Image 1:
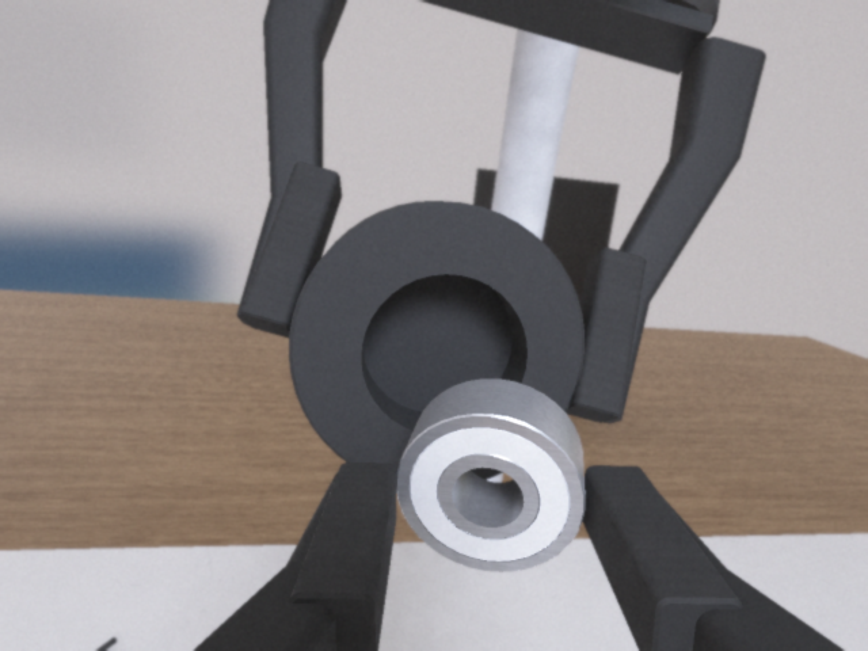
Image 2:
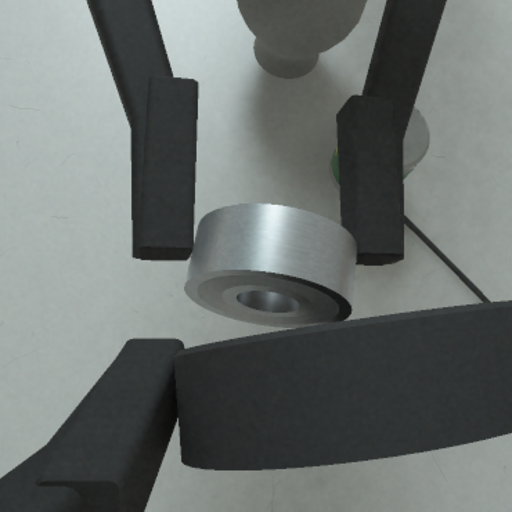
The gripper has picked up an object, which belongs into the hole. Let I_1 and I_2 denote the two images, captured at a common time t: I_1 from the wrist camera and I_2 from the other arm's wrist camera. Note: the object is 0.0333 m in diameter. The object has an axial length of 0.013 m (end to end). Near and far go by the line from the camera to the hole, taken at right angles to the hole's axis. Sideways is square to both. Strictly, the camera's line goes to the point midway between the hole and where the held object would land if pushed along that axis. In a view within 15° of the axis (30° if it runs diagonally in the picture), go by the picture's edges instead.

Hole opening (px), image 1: (445, 357)
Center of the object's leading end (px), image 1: (495, 455)
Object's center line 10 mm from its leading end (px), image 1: (489, 486)
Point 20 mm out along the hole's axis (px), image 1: (460, 389)
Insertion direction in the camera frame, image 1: [-0.10, -0.21, 0.97]
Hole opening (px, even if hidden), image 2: (346, 329)
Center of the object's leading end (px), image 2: (267, 302)
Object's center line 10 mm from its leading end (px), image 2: (275, 255)
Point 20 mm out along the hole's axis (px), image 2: (329, 216)
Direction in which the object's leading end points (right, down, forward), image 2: [-0.12, 0.86, -0.50]
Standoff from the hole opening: 7.8 mm
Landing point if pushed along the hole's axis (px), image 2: (272, 342)
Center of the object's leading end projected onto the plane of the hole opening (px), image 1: (488, 439)

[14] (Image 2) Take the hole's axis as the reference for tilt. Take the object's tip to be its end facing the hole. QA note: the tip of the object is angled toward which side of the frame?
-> Left

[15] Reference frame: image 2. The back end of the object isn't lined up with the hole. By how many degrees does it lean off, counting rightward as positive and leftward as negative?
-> +14°

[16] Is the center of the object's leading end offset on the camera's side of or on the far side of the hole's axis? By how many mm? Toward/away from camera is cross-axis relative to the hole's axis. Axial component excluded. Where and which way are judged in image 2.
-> Far side, 14.8 mm

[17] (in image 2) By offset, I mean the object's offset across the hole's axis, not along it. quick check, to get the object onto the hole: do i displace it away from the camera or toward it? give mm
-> toward the camera, 14.8 mm

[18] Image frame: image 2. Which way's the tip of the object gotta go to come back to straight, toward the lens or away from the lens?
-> Away

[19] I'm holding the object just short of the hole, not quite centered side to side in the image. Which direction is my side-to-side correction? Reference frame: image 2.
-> Rightward.

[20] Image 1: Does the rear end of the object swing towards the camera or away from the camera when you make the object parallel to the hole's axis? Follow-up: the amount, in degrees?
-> Towards, 1 degree
